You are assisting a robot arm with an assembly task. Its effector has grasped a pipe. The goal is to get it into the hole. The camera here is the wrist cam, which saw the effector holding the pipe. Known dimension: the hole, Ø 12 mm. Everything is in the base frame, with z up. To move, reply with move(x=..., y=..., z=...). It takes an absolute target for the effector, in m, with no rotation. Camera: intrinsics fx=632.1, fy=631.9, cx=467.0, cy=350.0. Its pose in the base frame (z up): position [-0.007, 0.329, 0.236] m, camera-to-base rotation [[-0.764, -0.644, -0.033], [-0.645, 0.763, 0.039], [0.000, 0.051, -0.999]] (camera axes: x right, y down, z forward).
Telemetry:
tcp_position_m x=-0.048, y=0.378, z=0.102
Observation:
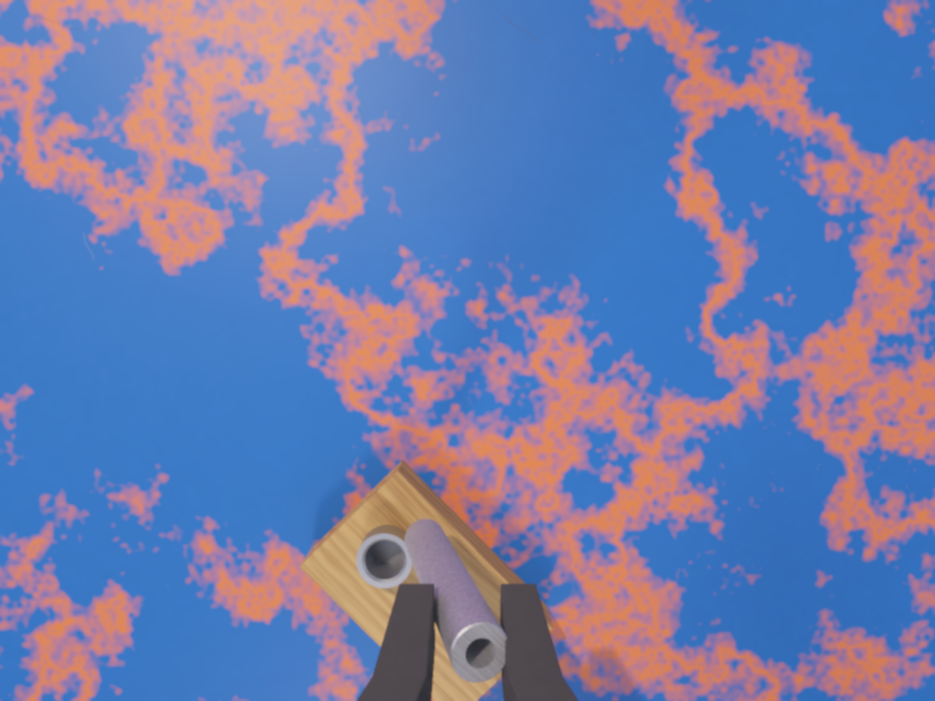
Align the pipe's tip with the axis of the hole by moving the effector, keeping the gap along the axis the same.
move(x=-0.044, y=0.393, z=0.102)
